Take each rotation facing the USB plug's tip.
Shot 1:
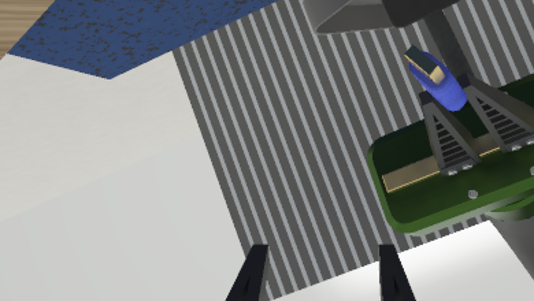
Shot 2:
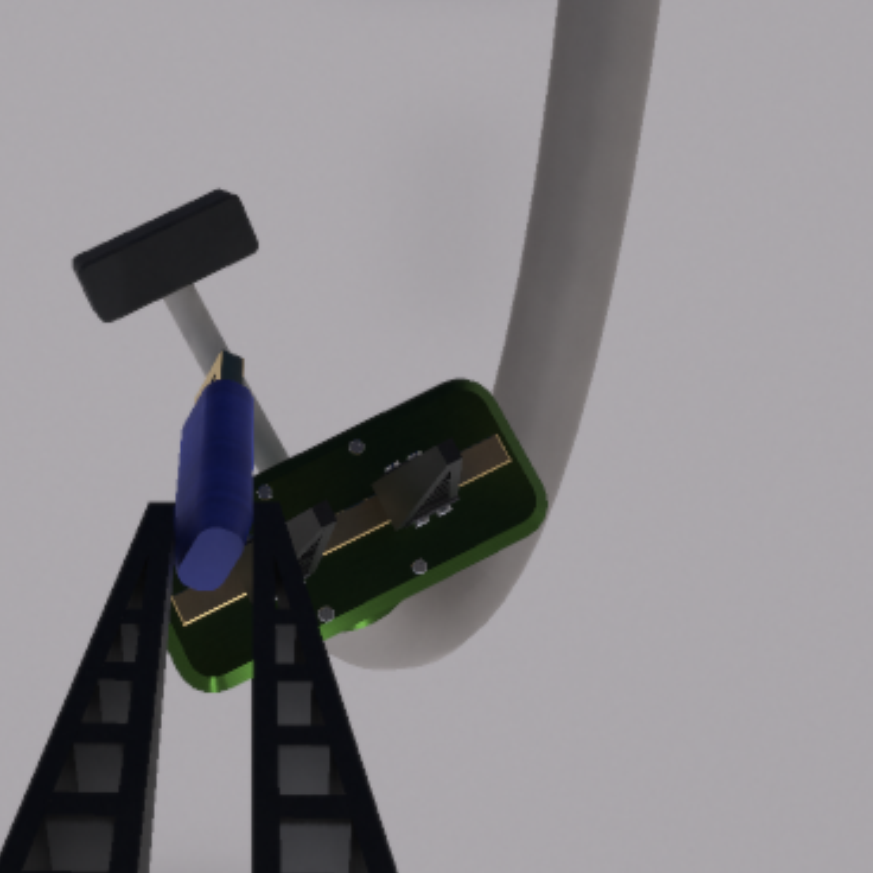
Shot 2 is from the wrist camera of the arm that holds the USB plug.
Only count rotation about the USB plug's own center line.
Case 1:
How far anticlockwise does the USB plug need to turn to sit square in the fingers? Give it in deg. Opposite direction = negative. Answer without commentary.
-26
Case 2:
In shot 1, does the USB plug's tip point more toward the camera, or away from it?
Toward
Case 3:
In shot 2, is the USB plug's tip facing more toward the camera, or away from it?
Away
